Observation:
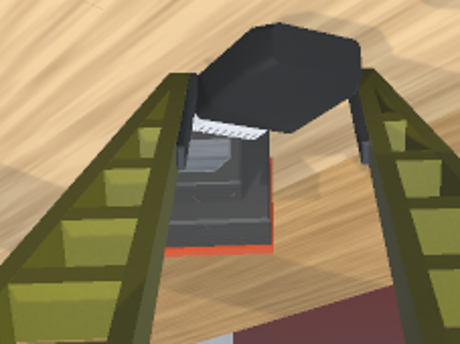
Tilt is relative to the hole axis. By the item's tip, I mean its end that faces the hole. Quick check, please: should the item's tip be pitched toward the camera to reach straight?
Yes
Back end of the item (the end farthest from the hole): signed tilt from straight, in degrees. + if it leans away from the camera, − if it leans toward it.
-10.2°
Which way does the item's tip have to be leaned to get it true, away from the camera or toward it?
Toward
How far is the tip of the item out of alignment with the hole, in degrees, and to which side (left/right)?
26.5 degrees, left
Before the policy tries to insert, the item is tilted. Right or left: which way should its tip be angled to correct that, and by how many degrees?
Right, 26.5 degrees
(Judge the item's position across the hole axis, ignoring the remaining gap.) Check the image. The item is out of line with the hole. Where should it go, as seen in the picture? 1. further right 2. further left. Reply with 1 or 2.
2
